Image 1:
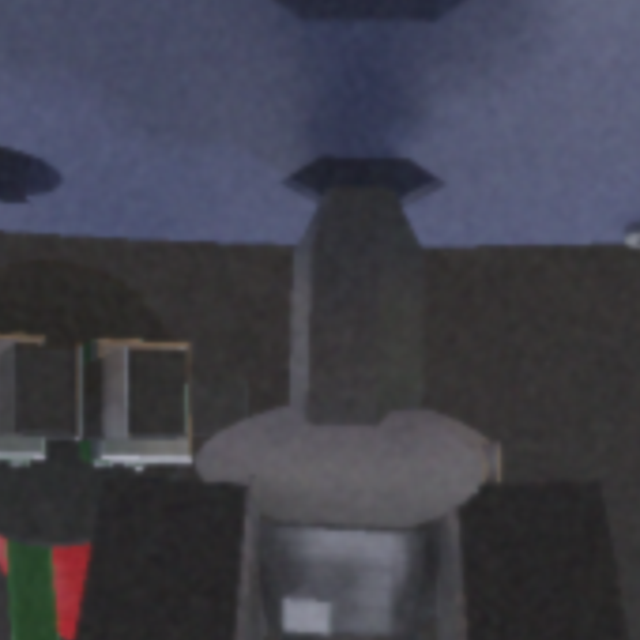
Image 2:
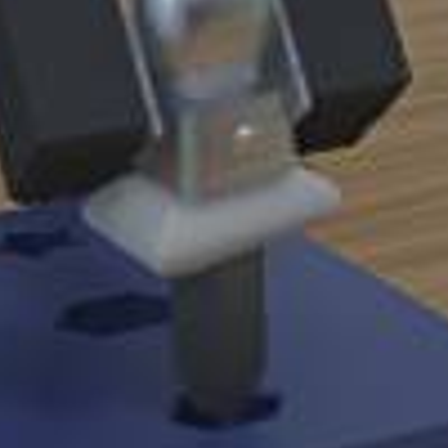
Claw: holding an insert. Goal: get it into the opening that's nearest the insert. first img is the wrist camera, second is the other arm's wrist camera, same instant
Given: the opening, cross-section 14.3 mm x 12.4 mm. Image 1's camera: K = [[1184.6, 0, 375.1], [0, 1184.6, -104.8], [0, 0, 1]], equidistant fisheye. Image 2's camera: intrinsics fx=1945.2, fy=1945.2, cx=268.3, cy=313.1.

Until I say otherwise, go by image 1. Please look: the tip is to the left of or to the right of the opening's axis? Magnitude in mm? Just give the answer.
Left, 0.4 mm

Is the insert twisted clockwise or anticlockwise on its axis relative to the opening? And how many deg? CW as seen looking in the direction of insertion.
Anticlockwise, 12.4°

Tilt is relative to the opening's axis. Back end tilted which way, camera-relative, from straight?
Away from the camera.
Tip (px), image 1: [359, 191]
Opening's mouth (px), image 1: [363, 184]
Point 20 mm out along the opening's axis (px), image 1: [361, 392]
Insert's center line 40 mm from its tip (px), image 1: [351, 614]
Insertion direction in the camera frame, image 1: [0.00, -0.83, 0.56]
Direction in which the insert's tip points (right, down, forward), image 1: [0.02, -0.92, 0.40]
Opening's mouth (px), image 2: [224, 406]
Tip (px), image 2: [220, 401]
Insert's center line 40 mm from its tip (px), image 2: [207, 86]
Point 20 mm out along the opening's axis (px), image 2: [207, 245]
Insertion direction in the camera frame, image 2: [0.09, 0.94, 0.32]
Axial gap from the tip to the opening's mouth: 0.7 mm
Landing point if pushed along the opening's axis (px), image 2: [221, 406]
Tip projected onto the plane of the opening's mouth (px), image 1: [359, 183]

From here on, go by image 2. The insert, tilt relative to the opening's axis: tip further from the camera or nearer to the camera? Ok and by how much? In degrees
Further, 10.4°

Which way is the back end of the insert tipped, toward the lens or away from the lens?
Toward the lens
